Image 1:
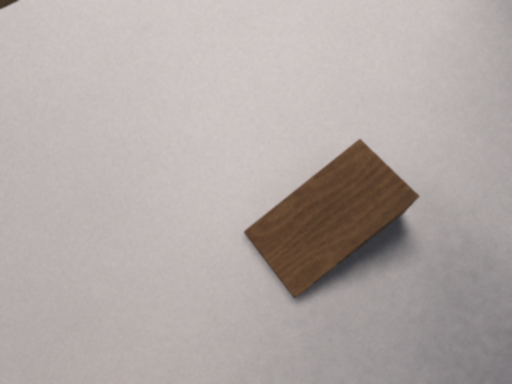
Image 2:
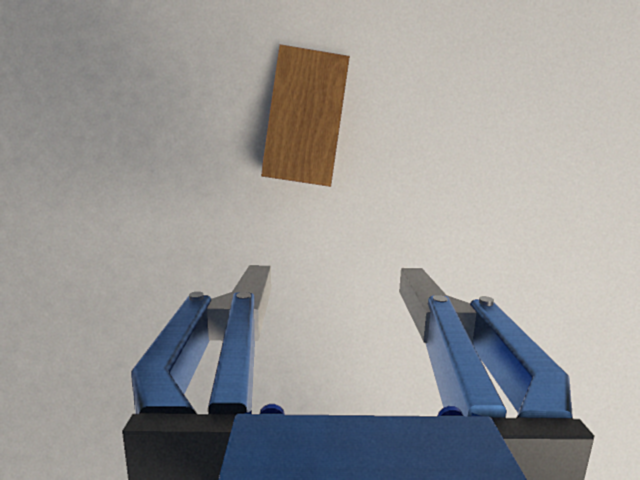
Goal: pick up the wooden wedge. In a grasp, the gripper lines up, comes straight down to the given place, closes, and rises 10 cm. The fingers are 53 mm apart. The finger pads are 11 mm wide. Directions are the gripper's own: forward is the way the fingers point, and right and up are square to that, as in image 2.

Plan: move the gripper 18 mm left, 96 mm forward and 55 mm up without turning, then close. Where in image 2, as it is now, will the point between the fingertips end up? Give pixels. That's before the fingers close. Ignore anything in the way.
[301, 131]

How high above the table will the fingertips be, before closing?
10 mm

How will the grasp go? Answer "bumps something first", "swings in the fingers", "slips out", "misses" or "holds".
holds
